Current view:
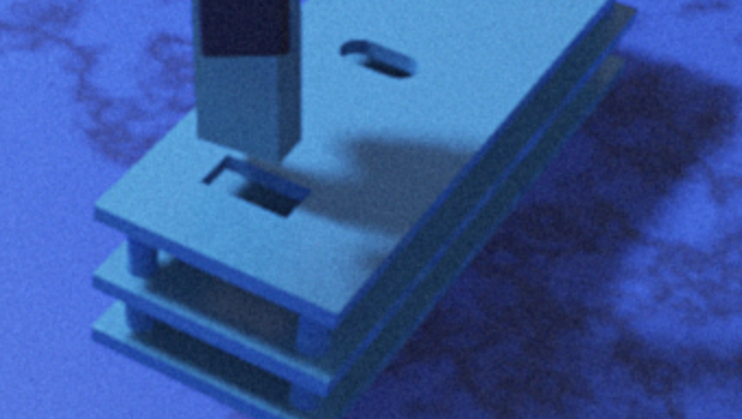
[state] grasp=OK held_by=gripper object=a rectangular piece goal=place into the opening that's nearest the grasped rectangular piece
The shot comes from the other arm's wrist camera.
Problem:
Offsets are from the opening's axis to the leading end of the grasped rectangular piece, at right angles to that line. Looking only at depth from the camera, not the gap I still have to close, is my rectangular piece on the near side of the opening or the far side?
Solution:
It's on the far side.
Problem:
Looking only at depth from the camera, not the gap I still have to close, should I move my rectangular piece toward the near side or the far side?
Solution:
Toward the near side.
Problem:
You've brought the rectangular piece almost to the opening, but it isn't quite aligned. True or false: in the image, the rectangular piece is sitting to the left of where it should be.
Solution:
True
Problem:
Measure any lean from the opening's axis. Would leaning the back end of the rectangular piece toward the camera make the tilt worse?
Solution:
No
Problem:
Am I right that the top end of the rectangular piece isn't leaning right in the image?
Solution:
Yes
